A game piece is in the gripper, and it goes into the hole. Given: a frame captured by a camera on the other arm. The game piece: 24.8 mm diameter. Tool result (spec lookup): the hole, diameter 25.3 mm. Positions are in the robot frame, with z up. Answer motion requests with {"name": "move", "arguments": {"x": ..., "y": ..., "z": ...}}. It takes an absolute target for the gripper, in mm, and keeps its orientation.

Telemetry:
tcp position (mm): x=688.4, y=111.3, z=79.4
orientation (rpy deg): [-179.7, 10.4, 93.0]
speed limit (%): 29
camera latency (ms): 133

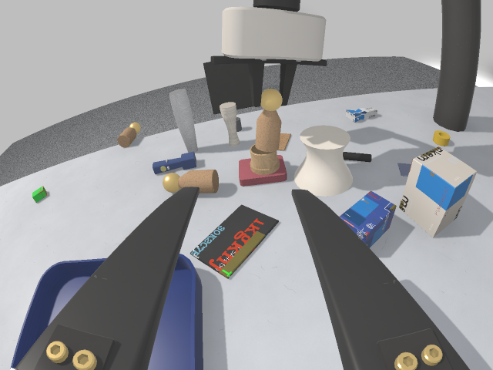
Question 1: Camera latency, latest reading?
133 ms

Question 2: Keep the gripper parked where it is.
{"name": "move", "arguments": {"x": 688.4, "y": 111.3, "z": 79.4}}
